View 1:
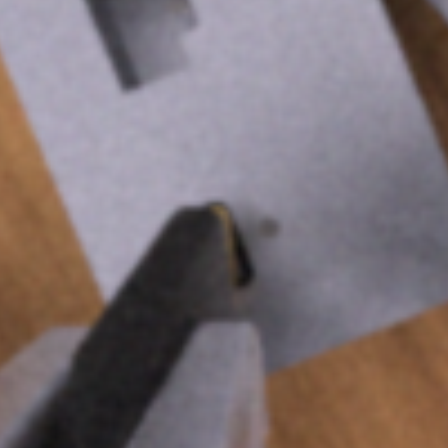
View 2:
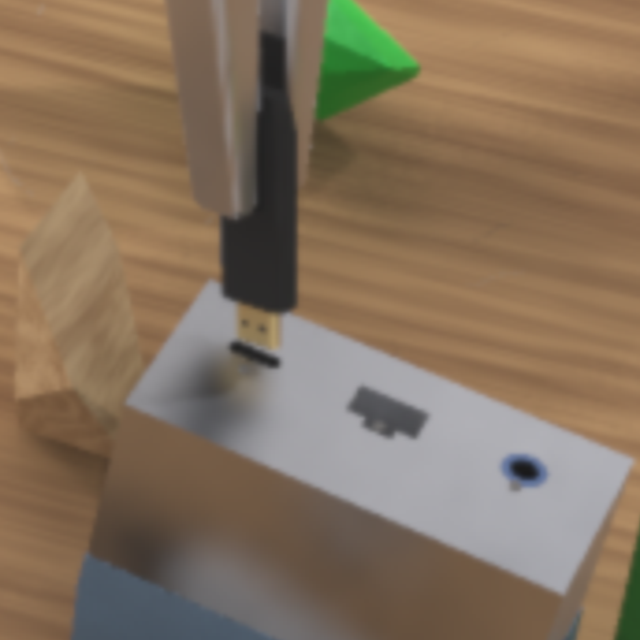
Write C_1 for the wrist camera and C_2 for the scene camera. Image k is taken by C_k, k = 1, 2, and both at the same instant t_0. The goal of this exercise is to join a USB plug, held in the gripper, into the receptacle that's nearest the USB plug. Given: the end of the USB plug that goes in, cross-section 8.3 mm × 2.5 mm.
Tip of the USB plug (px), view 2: (258, 342)
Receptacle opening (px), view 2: (254, 354)
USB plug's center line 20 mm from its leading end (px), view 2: (258, 226)
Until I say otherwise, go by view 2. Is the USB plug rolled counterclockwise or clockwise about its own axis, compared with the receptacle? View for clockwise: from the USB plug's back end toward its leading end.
Clockwise
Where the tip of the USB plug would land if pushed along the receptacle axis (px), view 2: (255, 353)
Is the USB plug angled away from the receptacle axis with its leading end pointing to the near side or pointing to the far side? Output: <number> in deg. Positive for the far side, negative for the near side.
-16.1
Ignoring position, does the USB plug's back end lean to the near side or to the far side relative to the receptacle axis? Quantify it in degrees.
Far side, 16.1 degrees
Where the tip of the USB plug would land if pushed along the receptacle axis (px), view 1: (223, 246)
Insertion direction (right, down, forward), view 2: [-0.13, 0.75, 0.65]
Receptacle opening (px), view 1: (226, 245)
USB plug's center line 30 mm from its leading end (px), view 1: (139, 382)
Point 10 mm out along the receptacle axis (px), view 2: (267, 308)
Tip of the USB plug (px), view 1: (220, 246)
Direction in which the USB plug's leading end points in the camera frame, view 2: [0.04, 0.92, 0.38]
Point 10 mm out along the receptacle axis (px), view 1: (212, 245)
